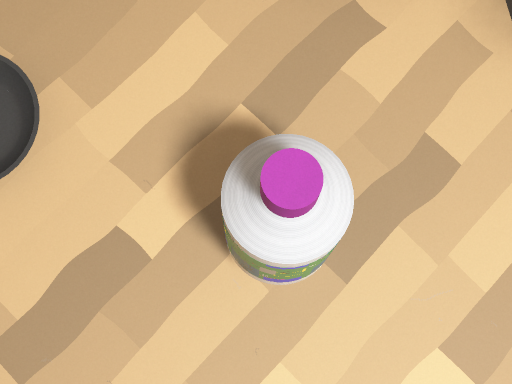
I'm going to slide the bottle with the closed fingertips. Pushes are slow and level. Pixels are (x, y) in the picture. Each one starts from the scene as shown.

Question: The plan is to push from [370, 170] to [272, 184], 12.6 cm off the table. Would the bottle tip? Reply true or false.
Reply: true

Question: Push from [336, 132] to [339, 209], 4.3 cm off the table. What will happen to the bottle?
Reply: It slides along, and stays upright.

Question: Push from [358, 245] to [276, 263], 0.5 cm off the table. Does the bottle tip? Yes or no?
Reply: No

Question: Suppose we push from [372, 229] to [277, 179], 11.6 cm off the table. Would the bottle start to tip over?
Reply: Yes

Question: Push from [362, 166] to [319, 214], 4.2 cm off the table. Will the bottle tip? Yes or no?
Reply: No

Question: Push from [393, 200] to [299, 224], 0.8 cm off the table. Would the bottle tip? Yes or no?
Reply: No
